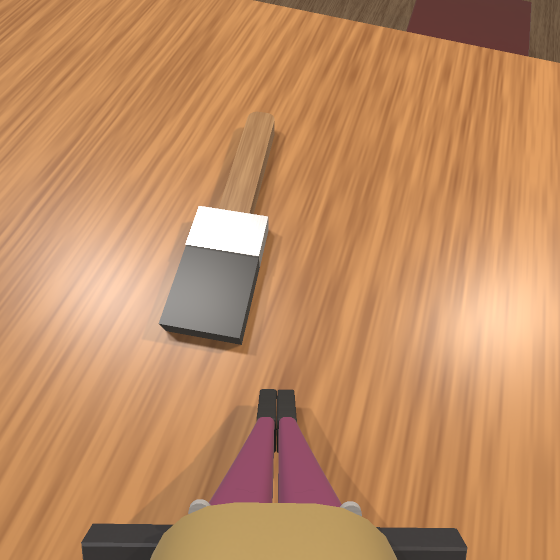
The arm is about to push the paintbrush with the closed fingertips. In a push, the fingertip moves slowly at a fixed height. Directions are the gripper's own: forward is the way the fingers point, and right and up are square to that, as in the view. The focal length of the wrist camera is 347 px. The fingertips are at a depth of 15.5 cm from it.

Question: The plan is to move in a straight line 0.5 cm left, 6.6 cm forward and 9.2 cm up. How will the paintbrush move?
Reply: It slides along with almost no turn.
